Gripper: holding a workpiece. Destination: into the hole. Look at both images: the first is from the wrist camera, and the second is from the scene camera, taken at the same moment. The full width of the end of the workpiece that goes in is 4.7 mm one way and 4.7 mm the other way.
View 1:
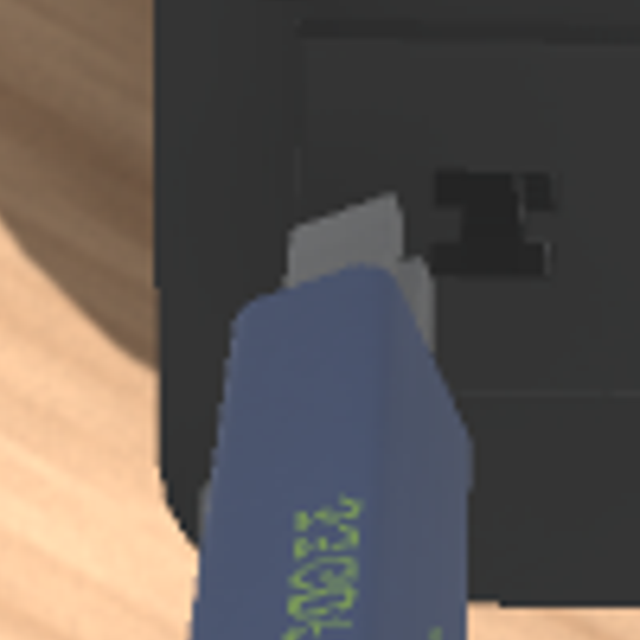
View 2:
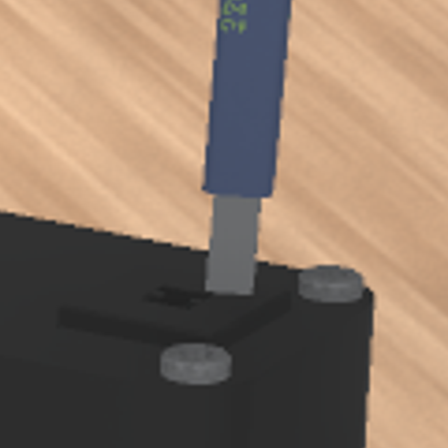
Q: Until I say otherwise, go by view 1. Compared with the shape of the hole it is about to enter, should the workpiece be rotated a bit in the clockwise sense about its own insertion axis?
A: Yes
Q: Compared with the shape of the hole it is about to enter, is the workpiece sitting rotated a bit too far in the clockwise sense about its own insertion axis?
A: No
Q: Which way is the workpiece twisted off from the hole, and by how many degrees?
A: Counterclockwise, 24°
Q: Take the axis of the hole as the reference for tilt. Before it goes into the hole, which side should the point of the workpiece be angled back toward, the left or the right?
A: It should be angled back toward the left.
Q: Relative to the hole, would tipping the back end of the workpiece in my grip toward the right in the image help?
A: Yes
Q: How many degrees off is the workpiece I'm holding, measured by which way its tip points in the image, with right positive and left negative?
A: 2°
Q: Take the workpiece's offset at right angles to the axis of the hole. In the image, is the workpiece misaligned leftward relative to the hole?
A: Yes
